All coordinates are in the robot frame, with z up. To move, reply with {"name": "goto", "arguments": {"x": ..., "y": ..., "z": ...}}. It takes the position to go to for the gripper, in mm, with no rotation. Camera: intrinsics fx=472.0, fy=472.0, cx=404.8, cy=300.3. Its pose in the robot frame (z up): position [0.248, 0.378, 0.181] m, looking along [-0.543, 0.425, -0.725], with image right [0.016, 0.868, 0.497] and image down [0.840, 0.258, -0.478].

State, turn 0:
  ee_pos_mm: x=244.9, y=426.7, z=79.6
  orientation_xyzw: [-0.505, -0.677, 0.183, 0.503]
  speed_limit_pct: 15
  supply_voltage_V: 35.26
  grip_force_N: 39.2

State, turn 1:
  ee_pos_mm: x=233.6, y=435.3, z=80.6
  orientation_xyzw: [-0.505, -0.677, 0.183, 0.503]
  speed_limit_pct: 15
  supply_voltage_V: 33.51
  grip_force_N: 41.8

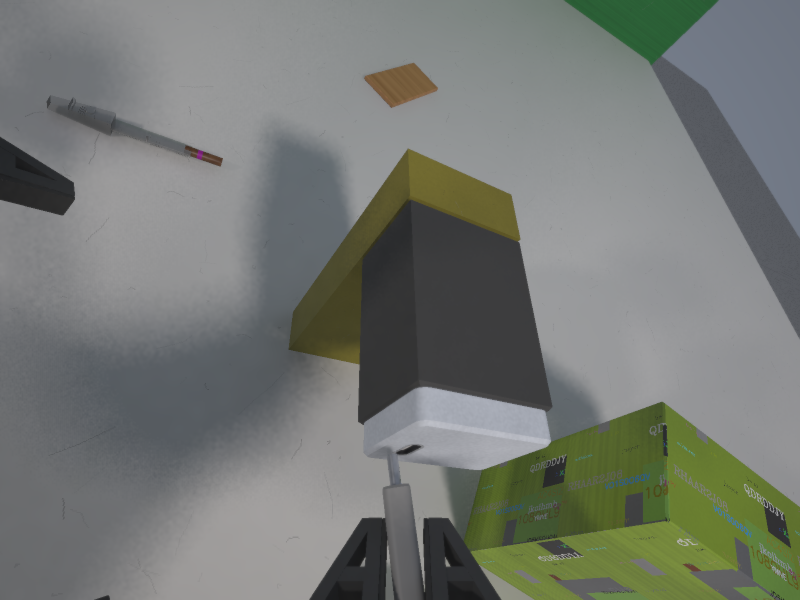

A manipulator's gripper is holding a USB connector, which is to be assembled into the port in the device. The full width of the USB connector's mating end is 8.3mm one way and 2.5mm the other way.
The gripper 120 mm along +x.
{"name": "goto", "arguments": {"x": 353.6, "y": 435.3, "z": 80.6}}

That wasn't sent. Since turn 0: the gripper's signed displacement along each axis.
x=-11.3, y=8.6, z=1.0
